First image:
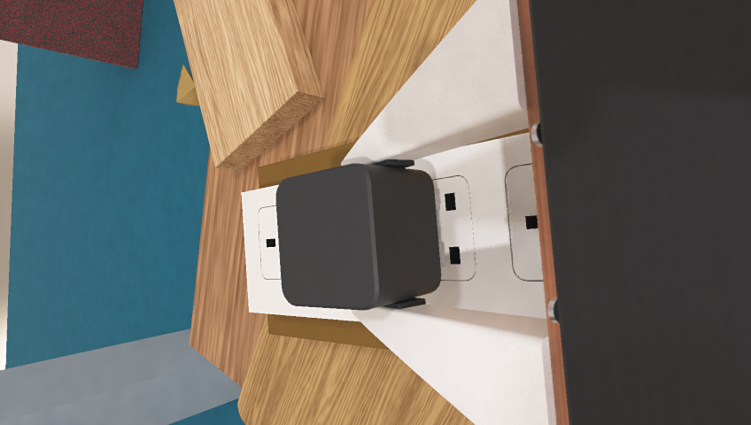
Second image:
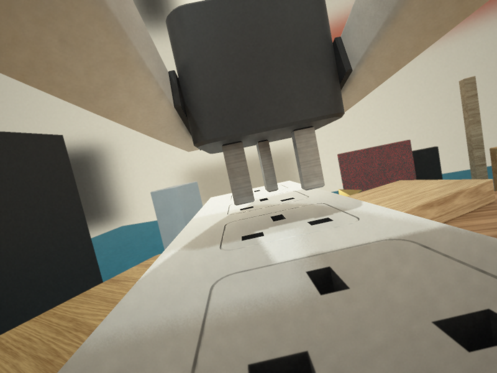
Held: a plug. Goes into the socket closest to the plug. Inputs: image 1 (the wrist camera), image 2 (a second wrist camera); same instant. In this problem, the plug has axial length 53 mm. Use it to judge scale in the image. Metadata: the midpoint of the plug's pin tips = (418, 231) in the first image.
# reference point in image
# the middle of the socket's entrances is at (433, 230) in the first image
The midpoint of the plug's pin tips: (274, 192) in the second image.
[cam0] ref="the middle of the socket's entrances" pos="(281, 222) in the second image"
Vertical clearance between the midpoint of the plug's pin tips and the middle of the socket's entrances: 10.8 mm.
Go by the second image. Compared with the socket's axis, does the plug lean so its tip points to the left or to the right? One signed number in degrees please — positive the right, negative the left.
0.0
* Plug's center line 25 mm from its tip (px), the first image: (378, 234)
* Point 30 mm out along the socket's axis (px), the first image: (388, 233)
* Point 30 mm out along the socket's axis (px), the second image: (264, 138)
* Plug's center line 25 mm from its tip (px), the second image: (260, 121)
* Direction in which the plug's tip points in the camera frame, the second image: [0.21, 0.97, 0.09]
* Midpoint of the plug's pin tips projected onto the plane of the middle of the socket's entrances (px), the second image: (280, 222)
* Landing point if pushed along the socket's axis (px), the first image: (433, 230)
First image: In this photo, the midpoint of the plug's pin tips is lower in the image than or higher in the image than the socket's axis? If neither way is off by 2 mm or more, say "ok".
ok
